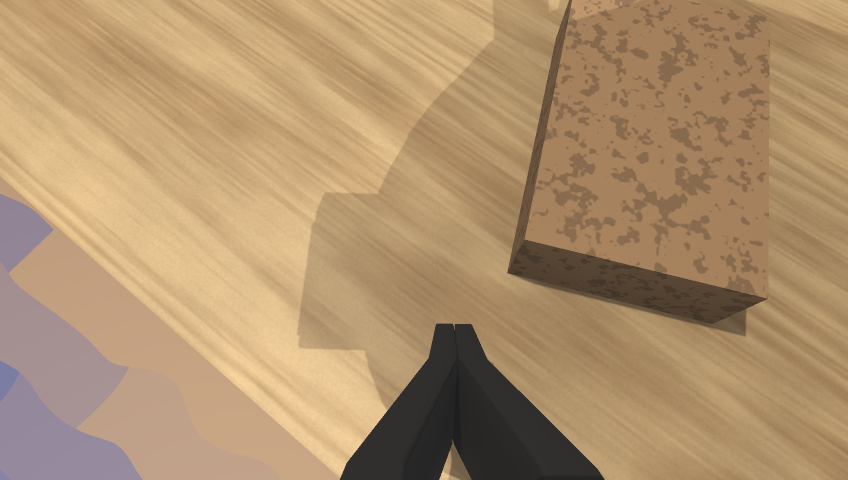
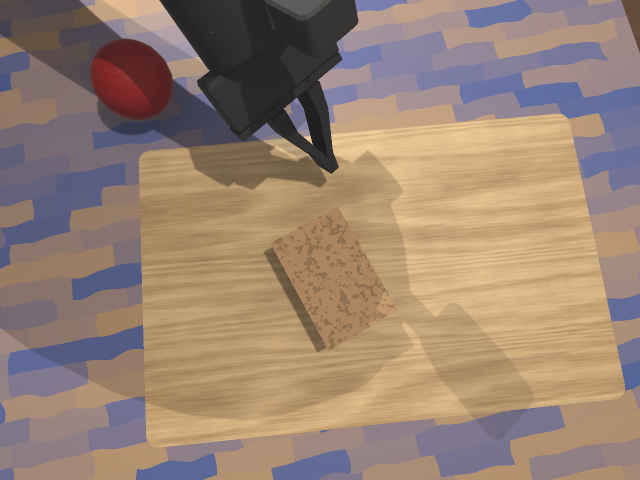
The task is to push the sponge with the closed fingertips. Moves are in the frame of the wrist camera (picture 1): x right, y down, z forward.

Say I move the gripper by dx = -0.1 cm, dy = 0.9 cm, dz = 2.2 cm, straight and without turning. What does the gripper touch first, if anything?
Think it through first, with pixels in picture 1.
Path of the gripper's tip: (451, 365) to (445, 379)
Height above the table: 2.2 cm to -0.2 cm
After 1.6 cm, a finger hits the table at (447, 409).
Answer: The table

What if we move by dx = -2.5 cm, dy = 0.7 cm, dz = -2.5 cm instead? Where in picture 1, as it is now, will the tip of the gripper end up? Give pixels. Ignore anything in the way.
(337, 425)

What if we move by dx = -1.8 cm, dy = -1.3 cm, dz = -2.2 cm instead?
(370, 327)

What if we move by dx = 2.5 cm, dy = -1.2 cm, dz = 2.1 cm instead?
(533, 308)
